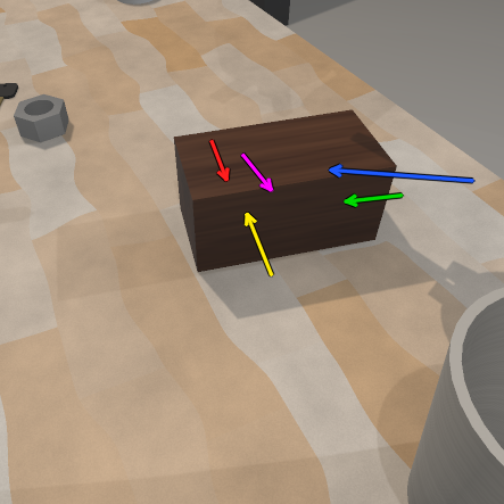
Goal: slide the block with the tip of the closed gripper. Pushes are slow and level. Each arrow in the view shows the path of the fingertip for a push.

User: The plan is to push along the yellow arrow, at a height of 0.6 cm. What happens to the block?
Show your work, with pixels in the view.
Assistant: The push goes from [271, 274] to [247, 214].
In the view, it goes mostly up.
The center of mass is at [276, 189]. Projected to the push's height, it's at [274, 216].
The push's line passes left of the center of mass.
Pushing up, left of the center of mass, turns it clockwise.
Answer: It slides, and turns clockwise by about 30° (seen from above).
